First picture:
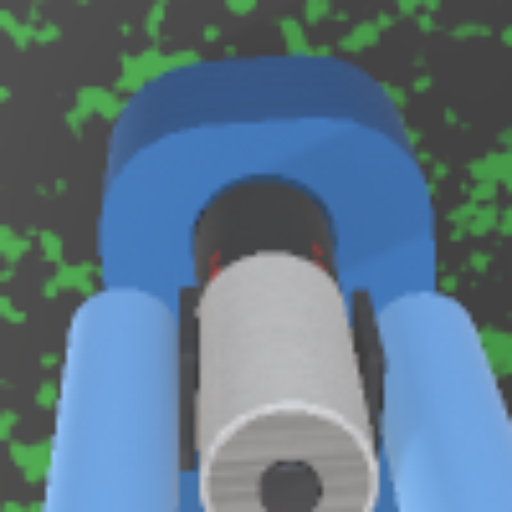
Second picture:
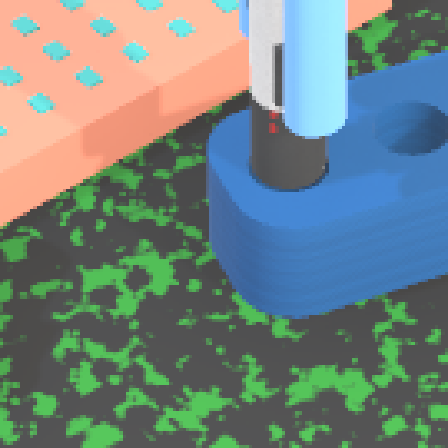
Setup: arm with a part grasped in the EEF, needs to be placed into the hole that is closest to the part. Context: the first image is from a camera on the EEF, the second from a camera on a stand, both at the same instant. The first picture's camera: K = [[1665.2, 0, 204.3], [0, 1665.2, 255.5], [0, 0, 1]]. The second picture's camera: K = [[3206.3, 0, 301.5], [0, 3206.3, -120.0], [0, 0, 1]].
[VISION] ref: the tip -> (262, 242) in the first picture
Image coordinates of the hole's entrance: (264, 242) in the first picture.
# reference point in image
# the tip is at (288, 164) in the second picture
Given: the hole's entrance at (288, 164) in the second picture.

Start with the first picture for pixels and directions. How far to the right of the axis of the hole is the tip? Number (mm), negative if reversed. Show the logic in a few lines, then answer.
Tip at (262, 242), hole at (264, 242)
Gap along the axis ≈ 0.1 mm
Pushed straight in, it lands at (262, 242)
Its miss has a component of 1.8 px to the left
Scale that way ≈ 9.4 px/mm
Offset = 1.8 / 9.4 = 0.2 mm
Final answer: -0.2
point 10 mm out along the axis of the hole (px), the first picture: (268, 280)
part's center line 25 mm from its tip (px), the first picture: (273, 345)
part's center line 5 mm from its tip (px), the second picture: (288, 145)
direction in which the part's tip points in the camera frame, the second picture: [0.00, 0.79, 0.61]
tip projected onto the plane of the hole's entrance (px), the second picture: (288, 165)

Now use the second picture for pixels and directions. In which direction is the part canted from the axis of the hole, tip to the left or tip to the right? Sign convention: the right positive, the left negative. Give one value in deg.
0

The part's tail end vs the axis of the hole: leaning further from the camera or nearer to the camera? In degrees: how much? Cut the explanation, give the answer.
0°
